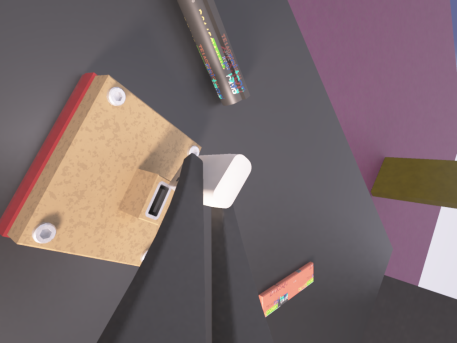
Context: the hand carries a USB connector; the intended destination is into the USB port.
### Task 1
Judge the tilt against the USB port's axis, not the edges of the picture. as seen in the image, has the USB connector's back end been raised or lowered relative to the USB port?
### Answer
it's been raised.

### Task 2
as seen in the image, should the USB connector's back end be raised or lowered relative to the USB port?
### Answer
it should be lowered.
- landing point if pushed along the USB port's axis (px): (175, 175)

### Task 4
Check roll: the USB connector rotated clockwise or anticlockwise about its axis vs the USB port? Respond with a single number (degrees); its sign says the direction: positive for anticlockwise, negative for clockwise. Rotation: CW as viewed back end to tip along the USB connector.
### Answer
-11

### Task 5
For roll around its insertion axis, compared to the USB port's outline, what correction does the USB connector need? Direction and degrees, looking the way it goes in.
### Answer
Counterclockwise 11°
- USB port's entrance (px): (158, 200)
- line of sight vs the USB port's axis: 41 degrees
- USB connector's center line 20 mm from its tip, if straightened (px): (216, 186)

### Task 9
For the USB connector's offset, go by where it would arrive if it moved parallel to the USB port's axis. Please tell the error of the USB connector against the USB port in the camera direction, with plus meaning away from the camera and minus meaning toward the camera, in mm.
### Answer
+4.5 mm

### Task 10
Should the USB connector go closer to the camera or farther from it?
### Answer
Closer

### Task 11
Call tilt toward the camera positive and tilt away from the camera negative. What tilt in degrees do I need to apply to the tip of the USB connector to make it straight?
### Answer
+19°

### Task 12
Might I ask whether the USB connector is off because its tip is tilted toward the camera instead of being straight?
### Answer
No
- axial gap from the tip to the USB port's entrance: 2.3 mm
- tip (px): (179, 176)
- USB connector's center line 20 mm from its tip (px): (203, 178)

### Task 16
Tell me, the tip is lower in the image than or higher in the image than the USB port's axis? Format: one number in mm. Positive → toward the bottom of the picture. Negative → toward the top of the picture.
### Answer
-11.6
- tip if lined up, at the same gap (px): (162, 201)
